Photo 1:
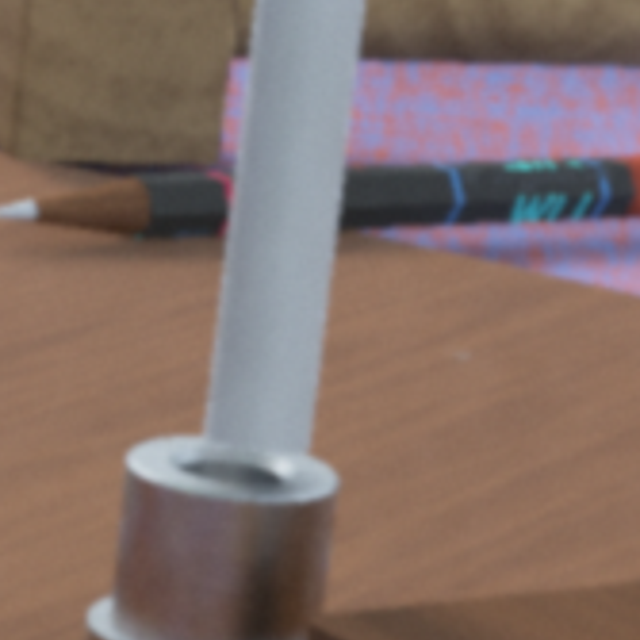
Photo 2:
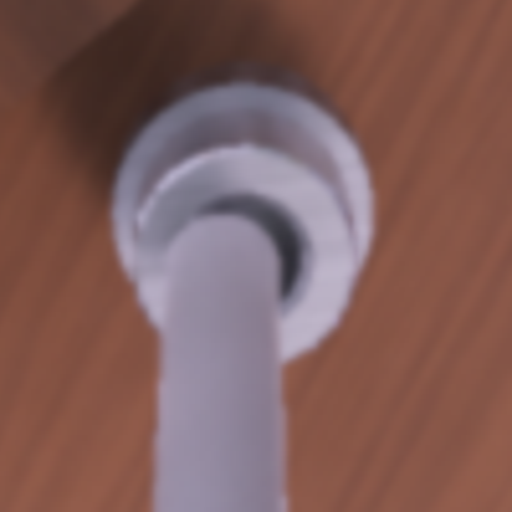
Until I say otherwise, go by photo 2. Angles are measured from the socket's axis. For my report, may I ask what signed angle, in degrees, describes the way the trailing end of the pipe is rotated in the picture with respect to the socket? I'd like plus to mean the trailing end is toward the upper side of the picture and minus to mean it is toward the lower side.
-9.1°
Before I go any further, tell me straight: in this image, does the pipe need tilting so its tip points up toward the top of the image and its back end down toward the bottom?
No
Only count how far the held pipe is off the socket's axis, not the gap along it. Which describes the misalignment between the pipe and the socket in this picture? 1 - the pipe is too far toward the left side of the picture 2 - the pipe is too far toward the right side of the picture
1
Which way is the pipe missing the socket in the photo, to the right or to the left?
It's missing it to the left.
